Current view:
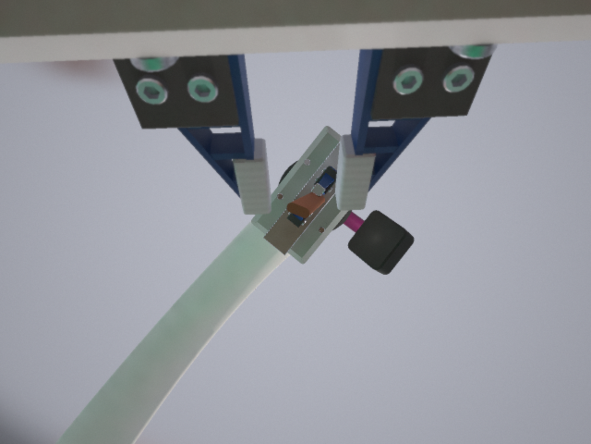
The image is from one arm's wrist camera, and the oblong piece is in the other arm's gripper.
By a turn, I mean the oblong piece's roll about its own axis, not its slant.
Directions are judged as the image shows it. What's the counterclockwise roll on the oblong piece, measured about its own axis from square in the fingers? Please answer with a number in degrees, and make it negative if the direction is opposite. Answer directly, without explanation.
17
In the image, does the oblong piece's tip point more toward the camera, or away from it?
Toward
